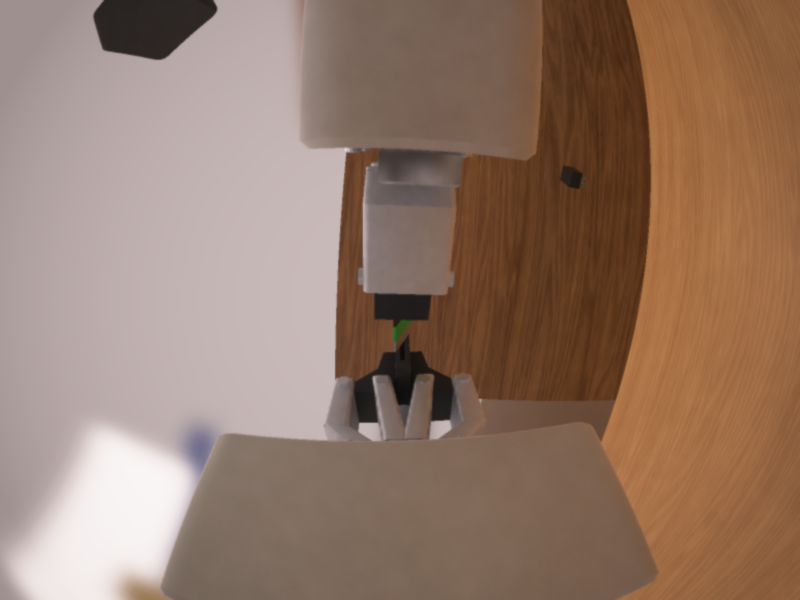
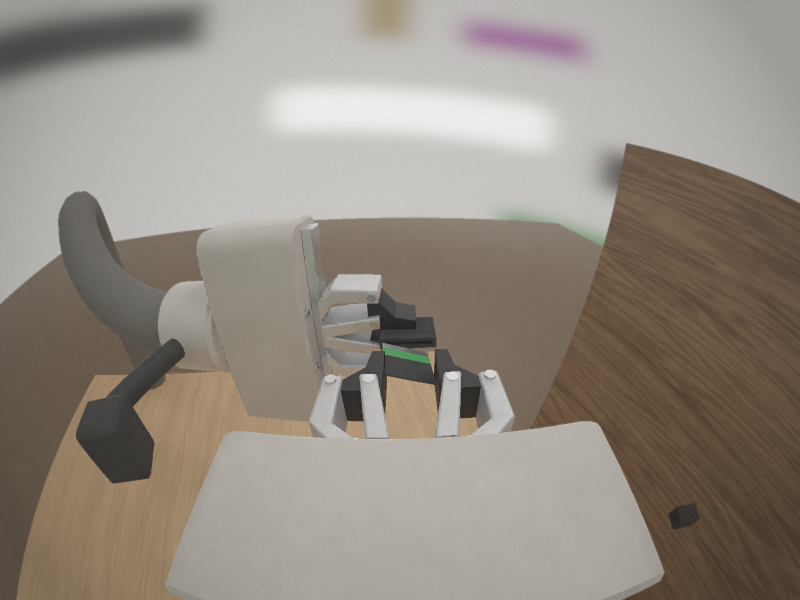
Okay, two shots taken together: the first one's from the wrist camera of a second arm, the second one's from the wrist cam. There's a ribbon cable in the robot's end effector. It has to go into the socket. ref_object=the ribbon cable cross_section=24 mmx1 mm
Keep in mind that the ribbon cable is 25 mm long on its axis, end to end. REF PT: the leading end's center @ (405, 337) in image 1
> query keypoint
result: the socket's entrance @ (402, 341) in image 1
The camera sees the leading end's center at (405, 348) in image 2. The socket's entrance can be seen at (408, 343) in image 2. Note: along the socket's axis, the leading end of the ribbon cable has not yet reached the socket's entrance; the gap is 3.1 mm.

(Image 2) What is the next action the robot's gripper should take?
Swing the ribbon cable's back end 6° left, pivoting on its leading end. Twist it 20° counterclockwise, as seen from its back end. Shift the ribbon cable 1.5 mm right and 1.2 mm toward the camera. Then slide it straight in.
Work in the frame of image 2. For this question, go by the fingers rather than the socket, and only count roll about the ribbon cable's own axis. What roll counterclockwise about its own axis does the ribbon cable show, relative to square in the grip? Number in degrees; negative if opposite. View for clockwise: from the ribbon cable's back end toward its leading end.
-20
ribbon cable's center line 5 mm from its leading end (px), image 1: (404, 326)
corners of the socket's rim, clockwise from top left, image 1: (399, 326), (403, 325), (405, 359), (400, 359)
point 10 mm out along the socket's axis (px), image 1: (401, 320)
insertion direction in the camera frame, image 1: [0.03, 0.89, 0.45]
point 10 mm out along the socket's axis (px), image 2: (408, 354)
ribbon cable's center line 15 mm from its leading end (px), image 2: (408, 366)
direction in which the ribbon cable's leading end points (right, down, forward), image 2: [-0.09, -0.42, 0.90]
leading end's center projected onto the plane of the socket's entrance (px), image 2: (405, 345)
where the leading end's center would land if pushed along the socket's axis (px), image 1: (405, 343)
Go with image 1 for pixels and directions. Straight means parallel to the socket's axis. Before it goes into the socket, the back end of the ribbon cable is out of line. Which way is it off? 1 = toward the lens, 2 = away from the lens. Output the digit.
2
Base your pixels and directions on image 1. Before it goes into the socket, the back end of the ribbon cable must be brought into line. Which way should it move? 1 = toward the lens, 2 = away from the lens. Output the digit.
1
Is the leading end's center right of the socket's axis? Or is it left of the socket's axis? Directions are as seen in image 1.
right
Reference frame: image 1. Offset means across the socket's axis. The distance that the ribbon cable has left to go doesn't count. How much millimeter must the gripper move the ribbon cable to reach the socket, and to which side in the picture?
1.2 mm to the left
